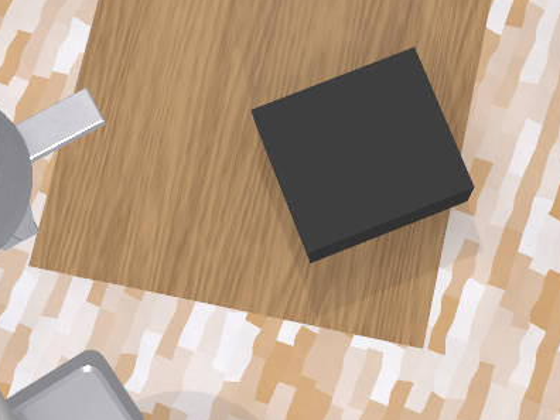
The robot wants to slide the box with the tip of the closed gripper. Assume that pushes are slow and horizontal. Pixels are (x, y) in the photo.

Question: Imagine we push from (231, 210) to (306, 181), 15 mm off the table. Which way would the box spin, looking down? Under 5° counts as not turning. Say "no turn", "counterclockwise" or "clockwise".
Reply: no turn
